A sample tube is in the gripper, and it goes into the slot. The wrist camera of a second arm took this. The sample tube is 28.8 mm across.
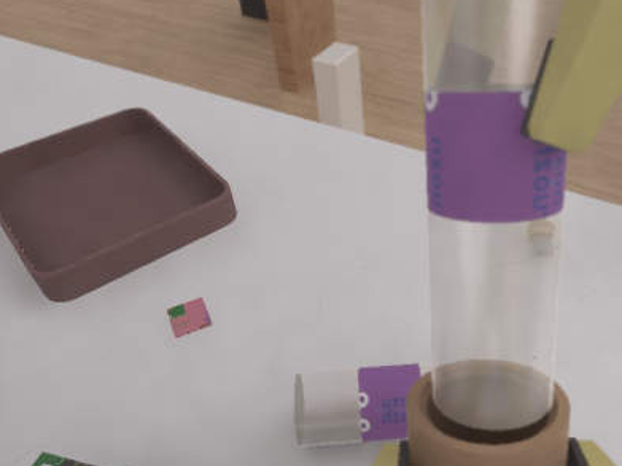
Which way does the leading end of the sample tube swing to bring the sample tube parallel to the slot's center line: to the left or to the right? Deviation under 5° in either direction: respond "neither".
neither
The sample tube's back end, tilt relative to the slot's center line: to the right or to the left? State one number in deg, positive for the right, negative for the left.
0
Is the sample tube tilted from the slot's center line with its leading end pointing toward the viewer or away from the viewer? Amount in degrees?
1° toward
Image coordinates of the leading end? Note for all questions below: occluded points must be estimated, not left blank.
(491, 397)
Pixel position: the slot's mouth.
(487, 400)
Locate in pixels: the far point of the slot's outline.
(488, 368)
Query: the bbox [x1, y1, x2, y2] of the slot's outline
[426, 368, 549, 438]
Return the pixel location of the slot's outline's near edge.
(486, 438)
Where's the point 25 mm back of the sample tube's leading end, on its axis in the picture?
(493, 303)
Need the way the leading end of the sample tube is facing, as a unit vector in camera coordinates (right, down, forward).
[0.03, 0.94, 0.35]
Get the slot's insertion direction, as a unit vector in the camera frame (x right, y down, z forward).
[0.03, 0.93, 0.36]
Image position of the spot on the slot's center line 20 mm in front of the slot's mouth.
(488, 326)
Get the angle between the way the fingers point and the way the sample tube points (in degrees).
21
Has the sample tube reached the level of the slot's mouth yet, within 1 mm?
Yes
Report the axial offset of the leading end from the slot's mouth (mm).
0.3
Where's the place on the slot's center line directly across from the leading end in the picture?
(487, 399)
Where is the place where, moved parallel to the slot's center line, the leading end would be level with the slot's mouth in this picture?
(491, 398)
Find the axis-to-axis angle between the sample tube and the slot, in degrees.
1
